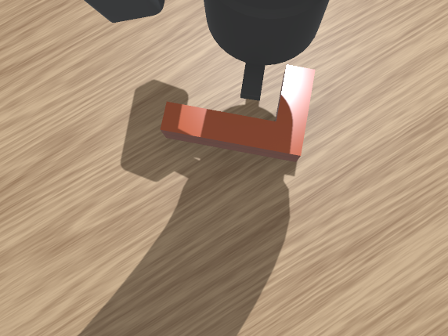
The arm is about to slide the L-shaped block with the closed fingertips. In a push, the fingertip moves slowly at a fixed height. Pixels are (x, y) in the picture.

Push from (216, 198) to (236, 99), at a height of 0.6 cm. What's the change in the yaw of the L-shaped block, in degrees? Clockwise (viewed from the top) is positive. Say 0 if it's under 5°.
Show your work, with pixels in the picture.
In the picture, it goes mostly up.
The center of mass is at (251, 122).
The push's line passes left of the center of mass.
Pushing up, left of the center of mass, turns it clockwise.
Answer: 37
